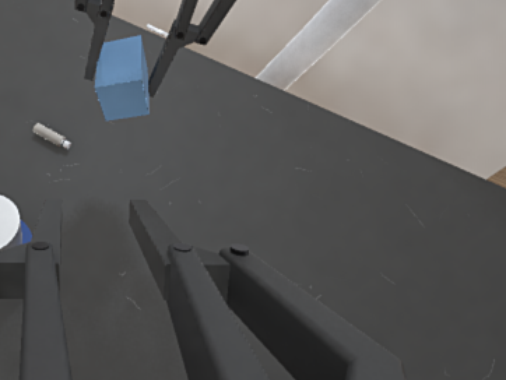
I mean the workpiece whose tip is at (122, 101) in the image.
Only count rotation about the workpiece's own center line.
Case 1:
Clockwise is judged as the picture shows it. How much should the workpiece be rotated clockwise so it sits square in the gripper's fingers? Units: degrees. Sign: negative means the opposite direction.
28
